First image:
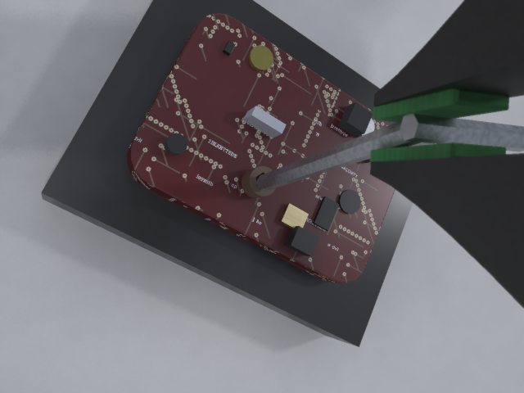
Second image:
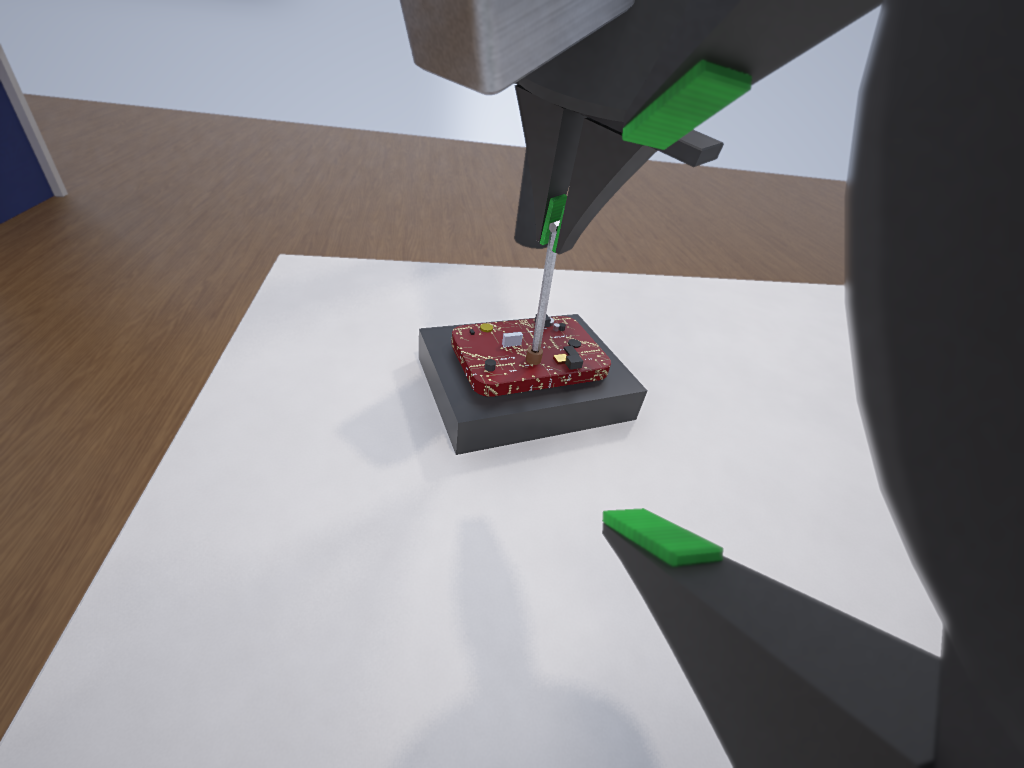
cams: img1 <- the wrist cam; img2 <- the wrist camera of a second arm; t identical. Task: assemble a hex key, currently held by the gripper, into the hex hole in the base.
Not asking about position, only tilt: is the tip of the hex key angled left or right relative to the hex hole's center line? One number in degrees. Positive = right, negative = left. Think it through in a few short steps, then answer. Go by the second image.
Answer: Tip at [535, 349]
50 mm back along its center line: [550, 262]
If it were straight, that would be at [552, 263]
The difference has a component of 2.3 px left
At about 2.09 px/mm, that's 2.3 / 2.09 = 1.1 mm
Its rear end leans asin(1.1 / 50) = 1° that way, so its tip points right
Answer: 1
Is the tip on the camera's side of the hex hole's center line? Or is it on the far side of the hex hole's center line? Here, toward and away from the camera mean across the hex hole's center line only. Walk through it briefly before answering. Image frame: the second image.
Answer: The second image: tip at [535, 349], hex hole at [535, 350]
The first image: tip at [263, 183], hex hole at [263, 181]
Let g be the gap along the axis, d the offset away from the second image's camera, and s the offset to the right in the second image
s ≈ 0.3 mm
In the second image it looks 0.6 mm out along the axis: 0.83 g + 0.55 d = 0.6
In the first image it looks -0.3 mm out along the axis: 0.4 g + 0.88 d + 0.27 s = -0.3
Solving: g = 1.4 mm, d = -1.1 mm
Answer: Camera's side
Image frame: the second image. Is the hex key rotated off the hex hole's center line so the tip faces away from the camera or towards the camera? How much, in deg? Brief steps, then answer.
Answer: If it were straight, the hex key would be seen about 57° from end-on
It's seen about 58° from end-on
Its rear end leans 58 - 57 = 1° away from the camera, so its tip points towards the camera
Answer: Towards, 1 degree
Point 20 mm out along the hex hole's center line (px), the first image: [293, 172]
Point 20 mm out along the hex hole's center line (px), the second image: [541, 318]
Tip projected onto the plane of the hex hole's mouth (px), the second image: [535, 351]
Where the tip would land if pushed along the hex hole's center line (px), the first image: [261, 183]
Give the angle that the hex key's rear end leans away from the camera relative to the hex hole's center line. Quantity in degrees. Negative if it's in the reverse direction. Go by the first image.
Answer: 1
